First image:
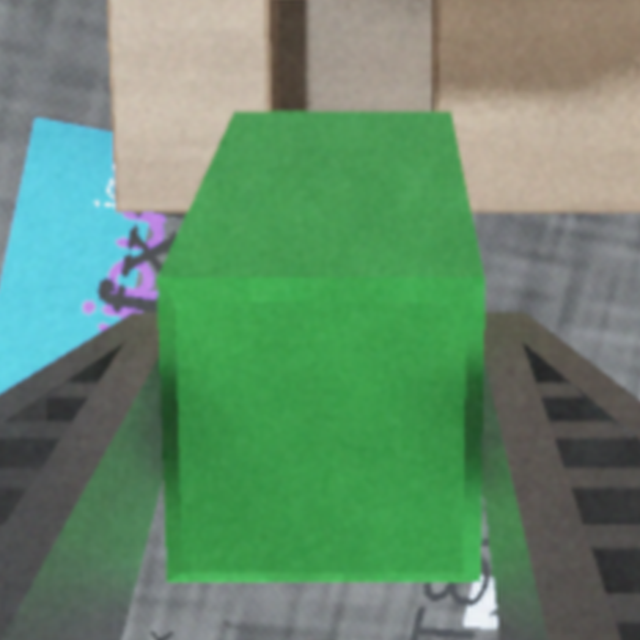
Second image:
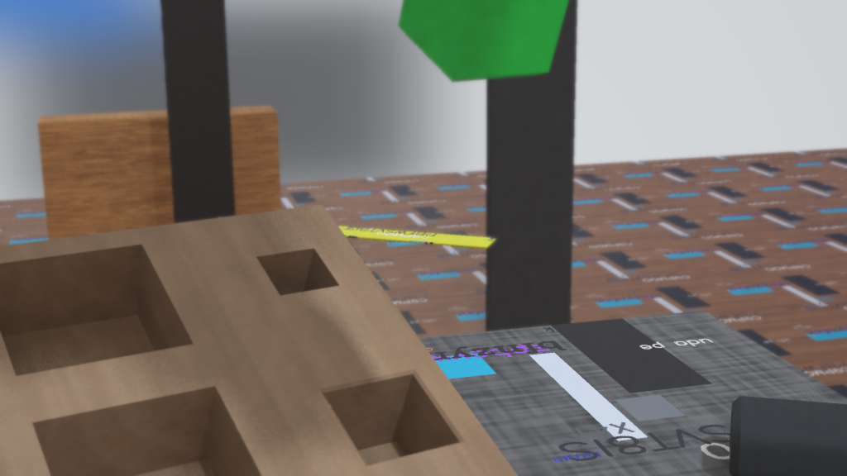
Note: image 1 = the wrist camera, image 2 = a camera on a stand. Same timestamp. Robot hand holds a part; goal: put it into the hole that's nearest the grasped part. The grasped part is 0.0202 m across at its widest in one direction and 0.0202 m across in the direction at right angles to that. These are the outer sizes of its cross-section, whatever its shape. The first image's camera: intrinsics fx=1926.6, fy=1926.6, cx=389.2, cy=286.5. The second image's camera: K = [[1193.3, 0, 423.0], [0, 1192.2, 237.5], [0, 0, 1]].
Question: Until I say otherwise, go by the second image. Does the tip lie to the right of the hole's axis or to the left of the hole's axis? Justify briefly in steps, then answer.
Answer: Tip at (471, 54), hole at (391, 415)
Gap along the axis ≈ 89.1 mm
Pushed straight in, it lands at (386, 413)
Its miss has a component of 5.0 px left
Scale that way ≈ 4.51 px/mm
Offset = 5.0 / 4.51 = 1.1 mm
Final answer: Left
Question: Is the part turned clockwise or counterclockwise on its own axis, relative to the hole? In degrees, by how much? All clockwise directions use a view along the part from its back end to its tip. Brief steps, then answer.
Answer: Across its tip, its midline runs from (428, 57) to (512, 51)
Matched to the hole, that would run from (428, 57) to (512, 51)
So it's rolled about 0°
Final answer: 0°
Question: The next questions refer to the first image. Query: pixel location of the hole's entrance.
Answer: (352, 81)
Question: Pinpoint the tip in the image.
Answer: (343, 214)
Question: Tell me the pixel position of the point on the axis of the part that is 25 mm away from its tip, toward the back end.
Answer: (337, 280)
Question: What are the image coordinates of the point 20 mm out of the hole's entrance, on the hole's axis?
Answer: (349, 104)
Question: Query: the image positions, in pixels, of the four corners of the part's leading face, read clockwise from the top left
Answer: (248, 121), (437, 121), (436, 304), (251, 304)
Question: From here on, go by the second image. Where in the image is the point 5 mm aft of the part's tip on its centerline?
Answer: (477, 29)
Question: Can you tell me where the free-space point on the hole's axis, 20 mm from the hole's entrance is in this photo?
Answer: (407, 346)
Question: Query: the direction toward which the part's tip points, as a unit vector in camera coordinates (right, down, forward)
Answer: [-0.19, 0.81, 0.56]
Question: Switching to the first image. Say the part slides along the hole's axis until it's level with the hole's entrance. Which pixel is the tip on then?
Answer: (358, 75)
